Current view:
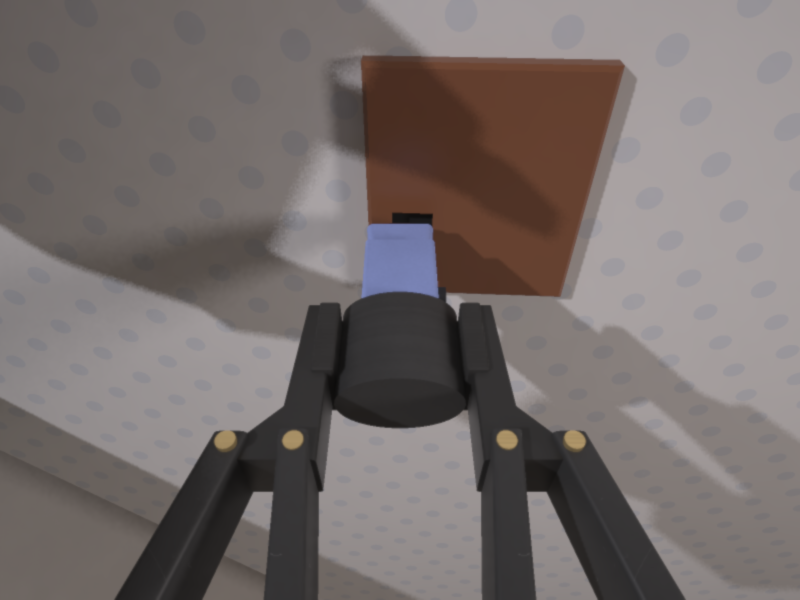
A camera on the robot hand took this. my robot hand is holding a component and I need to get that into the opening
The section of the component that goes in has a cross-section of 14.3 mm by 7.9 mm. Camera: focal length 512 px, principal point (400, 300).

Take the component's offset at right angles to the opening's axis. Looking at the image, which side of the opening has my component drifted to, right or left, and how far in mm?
Left, 4.3 mm
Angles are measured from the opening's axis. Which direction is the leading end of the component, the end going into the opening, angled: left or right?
left
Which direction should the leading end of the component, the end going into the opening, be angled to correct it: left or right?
right
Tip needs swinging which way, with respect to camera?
Away from the camera.
